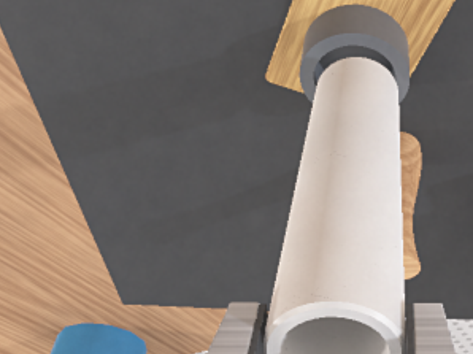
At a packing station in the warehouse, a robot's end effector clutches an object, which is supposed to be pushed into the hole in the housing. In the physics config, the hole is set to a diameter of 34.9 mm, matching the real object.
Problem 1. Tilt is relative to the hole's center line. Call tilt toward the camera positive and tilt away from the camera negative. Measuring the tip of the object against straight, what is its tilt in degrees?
-13°
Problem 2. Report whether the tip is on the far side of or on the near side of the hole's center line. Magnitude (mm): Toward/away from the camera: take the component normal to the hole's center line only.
4.2 mm to the near side
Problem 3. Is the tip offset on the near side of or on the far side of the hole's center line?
near side
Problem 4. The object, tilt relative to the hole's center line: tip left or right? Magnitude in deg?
1 degree right
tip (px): (357, 95)
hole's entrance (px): (354, 79)
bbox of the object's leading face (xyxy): [316, 57, 398, 130]
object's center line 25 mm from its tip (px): (354, 127)
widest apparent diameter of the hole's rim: 82 px
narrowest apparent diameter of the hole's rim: 64 px
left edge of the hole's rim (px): (313, 77)
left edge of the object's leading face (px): (316, 92)
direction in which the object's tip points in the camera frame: [-0.01, -0.58, 0.81]
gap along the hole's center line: 15.0 mm
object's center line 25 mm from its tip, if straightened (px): (355, 139)
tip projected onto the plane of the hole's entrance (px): (358, 71)
